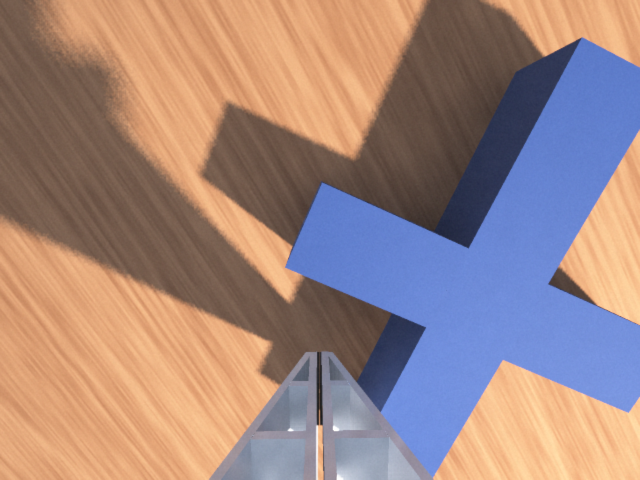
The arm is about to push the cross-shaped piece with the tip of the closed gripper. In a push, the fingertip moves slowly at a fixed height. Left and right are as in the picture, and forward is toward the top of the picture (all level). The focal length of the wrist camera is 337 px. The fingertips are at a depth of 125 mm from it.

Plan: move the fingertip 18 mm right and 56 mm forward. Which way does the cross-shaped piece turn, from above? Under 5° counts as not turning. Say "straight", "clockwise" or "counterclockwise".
clockwise
